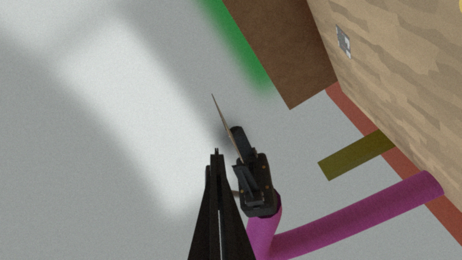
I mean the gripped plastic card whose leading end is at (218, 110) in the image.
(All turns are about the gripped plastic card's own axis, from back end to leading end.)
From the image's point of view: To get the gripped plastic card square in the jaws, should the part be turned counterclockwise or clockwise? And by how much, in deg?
Clockwise, 14°
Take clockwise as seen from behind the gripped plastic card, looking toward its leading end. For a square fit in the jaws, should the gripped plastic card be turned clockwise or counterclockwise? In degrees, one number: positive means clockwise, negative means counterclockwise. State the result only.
-14
